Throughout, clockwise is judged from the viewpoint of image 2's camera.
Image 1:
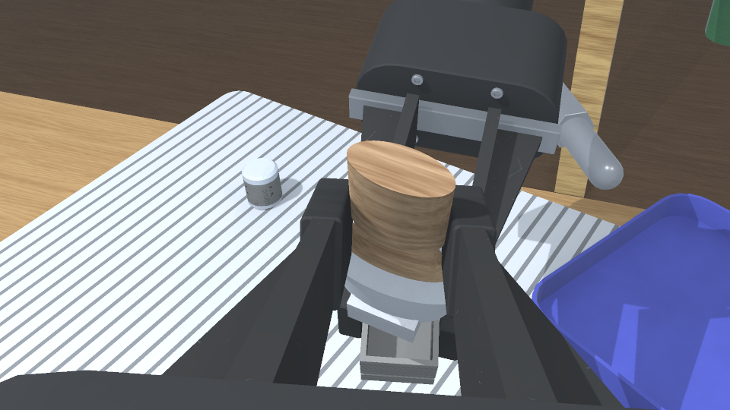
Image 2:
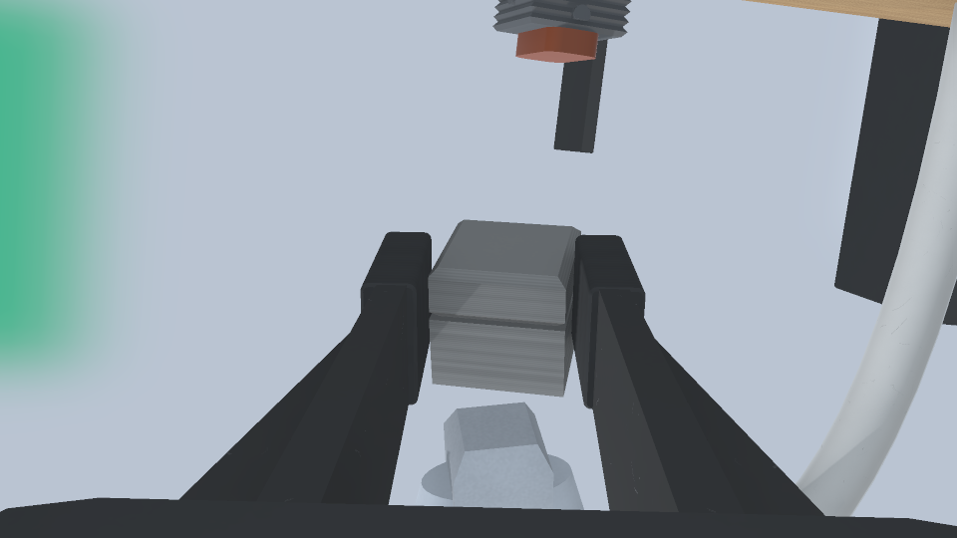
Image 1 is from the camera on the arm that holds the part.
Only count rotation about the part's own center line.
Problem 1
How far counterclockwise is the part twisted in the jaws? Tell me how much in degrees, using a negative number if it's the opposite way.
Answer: 19
